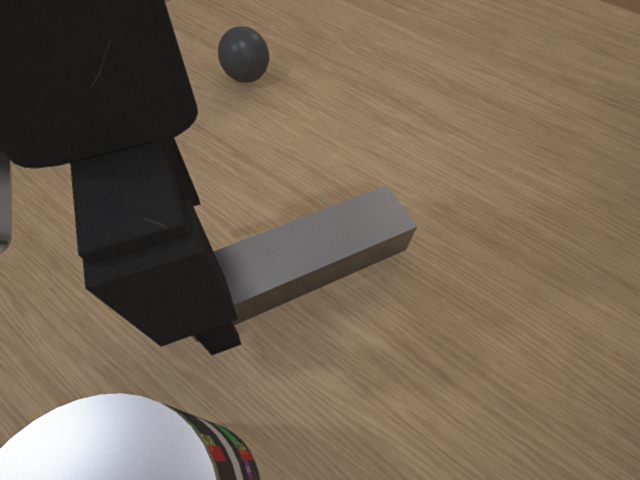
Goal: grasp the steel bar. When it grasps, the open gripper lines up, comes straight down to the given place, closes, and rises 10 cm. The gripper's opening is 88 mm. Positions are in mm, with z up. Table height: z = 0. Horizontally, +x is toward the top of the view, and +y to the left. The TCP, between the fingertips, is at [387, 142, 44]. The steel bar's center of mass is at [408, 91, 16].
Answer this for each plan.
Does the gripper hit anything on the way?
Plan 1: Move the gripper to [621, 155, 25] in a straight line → Yes
